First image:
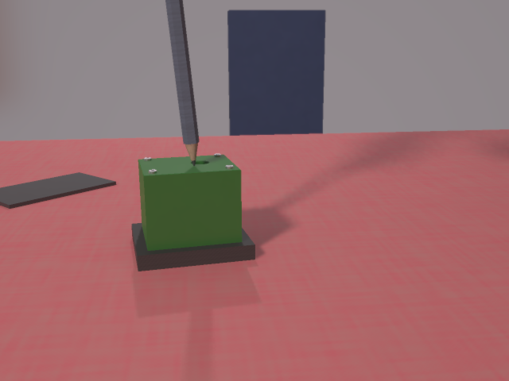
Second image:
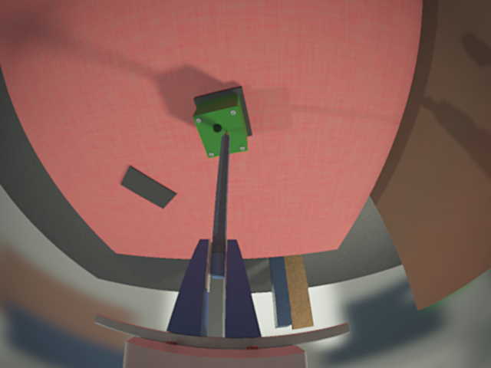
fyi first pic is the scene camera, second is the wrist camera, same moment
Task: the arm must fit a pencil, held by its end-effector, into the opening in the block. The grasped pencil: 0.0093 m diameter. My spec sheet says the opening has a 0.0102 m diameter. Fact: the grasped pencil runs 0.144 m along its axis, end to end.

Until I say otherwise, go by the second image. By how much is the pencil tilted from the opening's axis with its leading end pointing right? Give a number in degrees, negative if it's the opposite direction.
-1
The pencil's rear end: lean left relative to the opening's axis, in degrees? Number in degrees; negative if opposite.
-1
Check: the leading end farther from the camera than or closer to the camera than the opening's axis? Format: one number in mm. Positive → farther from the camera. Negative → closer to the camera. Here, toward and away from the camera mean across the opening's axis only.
0.9
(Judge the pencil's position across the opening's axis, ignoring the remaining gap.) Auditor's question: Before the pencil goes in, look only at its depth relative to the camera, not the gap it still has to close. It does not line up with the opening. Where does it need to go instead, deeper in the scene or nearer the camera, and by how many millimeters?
Nearer the camera, 0.9 mm
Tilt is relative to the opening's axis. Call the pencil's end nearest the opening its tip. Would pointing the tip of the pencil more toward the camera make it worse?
Yes
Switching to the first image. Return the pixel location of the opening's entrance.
(200, 162)
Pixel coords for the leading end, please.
(194, 165)
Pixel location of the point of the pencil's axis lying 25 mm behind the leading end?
(189, 123)
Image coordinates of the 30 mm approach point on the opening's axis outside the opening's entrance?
(198, 112)
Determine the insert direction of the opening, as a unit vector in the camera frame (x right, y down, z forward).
[0.01, 0.97, 0.25]
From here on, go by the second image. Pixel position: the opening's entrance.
(217, 128)
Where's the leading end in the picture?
(226, 130)
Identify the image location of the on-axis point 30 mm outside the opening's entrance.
(213, 143)
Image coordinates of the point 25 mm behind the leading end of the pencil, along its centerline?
(225, 144)
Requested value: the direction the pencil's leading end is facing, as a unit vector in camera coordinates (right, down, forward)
[-0.03, -0.75, 0.67]
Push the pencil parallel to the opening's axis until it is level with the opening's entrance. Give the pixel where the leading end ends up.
(226, 130)
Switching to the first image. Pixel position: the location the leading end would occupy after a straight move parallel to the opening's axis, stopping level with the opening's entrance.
(194, 166)
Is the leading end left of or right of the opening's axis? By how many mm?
3.5 mm left
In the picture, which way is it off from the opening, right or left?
left
